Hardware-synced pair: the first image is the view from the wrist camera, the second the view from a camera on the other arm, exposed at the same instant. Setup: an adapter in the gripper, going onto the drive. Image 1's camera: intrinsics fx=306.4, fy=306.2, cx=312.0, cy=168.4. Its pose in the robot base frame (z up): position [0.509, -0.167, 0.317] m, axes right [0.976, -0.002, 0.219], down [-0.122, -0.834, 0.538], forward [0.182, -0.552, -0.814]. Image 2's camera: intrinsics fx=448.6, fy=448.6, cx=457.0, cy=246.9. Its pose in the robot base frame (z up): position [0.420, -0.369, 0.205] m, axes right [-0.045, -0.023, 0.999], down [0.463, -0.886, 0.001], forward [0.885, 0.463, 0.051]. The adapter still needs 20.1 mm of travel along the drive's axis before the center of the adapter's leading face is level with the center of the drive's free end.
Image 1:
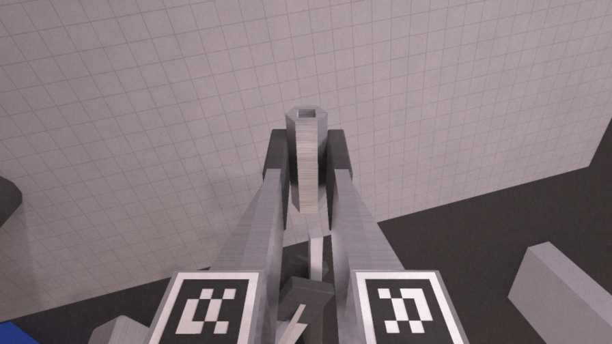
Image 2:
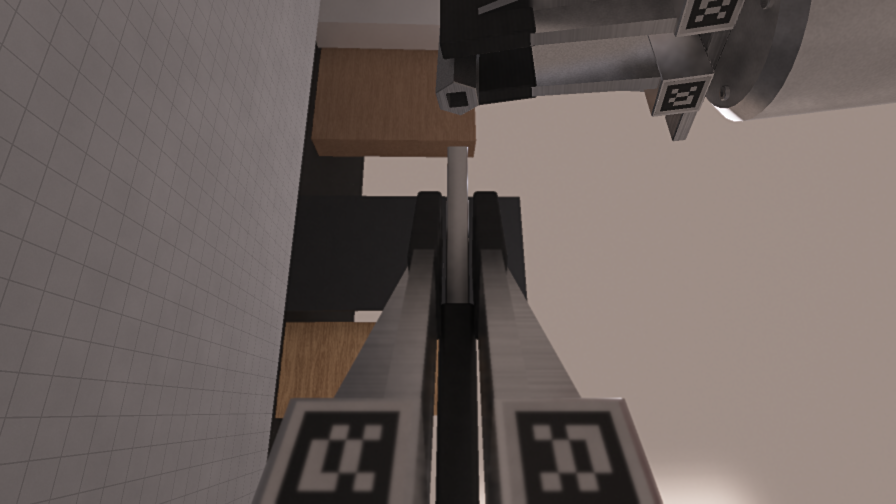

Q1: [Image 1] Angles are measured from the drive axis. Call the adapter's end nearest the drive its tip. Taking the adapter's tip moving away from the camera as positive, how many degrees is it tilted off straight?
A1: 2°
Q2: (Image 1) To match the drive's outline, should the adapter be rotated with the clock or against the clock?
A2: against
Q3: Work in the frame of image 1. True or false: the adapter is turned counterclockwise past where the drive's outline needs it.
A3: False
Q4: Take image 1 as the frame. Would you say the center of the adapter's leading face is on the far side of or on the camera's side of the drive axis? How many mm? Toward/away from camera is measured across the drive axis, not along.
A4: camera's side, 0.5 mm
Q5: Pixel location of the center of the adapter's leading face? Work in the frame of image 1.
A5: [309, 202]
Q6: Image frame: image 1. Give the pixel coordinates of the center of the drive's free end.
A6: [315, 233]
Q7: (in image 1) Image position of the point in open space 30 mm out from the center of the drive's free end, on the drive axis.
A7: [316, 184]
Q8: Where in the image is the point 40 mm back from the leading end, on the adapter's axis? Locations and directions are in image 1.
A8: [306, 124]
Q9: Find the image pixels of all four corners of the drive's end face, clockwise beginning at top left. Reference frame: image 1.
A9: [308, 229], [320, 227], [323, 237], [310, 239]
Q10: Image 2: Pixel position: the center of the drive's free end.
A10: [457, 153]
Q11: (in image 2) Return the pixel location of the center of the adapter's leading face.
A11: [457, 99]
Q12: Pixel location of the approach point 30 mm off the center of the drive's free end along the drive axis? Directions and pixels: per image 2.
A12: [457, 86]
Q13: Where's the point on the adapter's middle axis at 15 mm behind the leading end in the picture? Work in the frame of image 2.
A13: [458, 67]
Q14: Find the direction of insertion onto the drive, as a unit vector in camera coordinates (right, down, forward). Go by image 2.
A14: [0.00, 0.89, -0.46]
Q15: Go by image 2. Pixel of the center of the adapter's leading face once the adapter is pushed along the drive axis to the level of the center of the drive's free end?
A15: [457, 146]
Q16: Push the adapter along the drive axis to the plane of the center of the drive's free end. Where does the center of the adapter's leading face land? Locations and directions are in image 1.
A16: [309, 234]
